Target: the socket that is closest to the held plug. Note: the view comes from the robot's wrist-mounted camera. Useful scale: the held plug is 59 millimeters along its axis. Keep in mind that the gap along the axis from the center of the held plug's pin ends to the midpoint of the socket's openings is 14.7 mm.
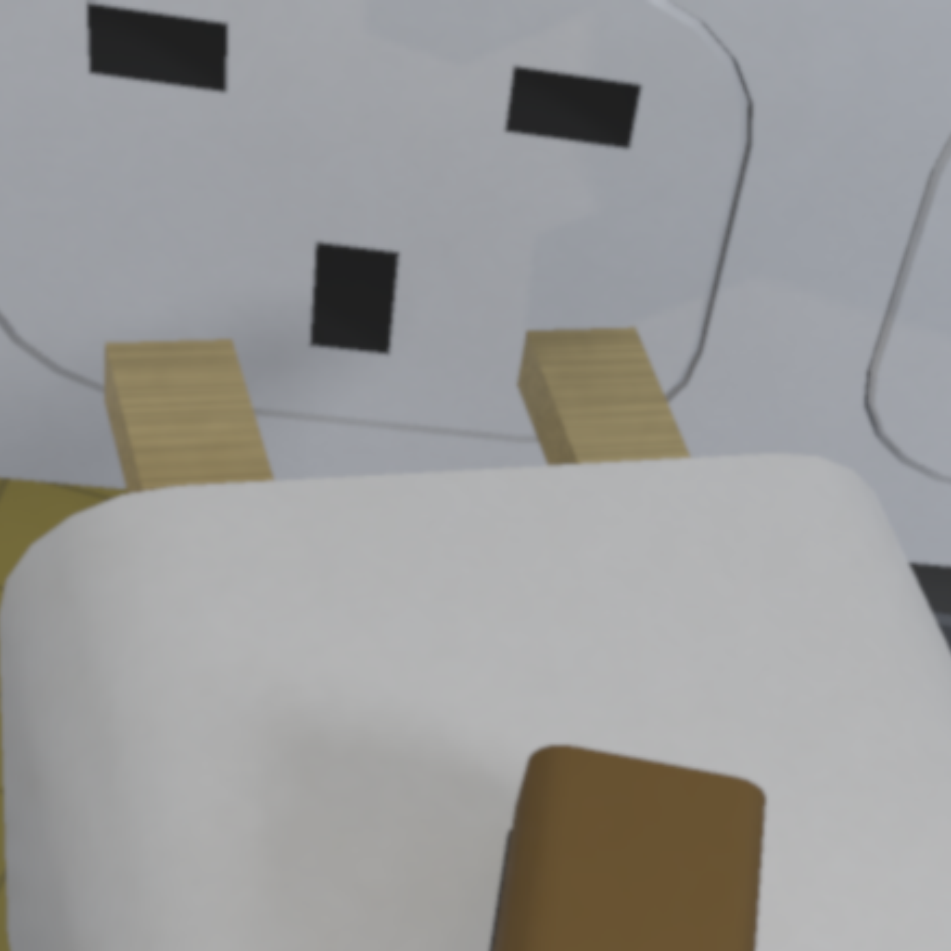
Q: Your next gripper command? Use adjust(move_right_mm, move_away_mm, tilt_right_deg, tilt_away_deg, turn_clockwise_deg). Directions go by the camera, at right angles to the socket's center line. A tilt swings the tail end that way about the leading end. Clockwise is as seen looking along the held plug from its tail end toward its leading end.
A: adjust(-0.8, -7.1, -14, 5, -2)
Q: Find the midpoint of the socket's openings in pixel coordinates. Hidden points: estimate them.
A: (360, 207)
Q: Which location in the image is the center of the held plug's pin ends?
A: (362, 482)
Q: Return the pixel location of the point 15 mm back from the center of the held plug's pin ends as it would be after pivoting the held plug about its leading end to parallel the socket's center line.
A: (353, 694)
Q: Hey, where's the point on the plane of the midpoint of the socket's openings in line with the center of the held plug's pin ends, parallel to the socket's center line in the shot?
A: (370, 296)
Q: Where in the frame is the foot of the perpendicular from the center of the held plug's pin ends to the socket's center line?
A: (351, 396)
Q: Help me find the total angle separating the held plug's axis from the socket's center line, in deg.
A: 15°
